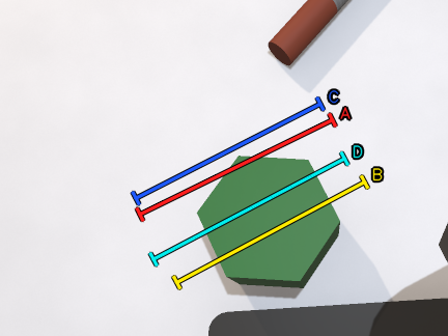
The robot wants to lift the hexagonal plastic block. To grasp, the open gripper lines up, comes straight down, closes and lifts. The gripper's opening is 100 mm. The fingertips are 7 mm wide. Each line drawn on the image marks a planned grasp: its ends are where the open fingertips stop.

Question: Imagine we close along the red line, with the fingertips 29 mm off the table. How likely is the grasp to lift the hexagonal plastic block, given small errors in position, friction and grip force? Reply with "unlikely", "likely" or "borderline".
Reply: unlikely
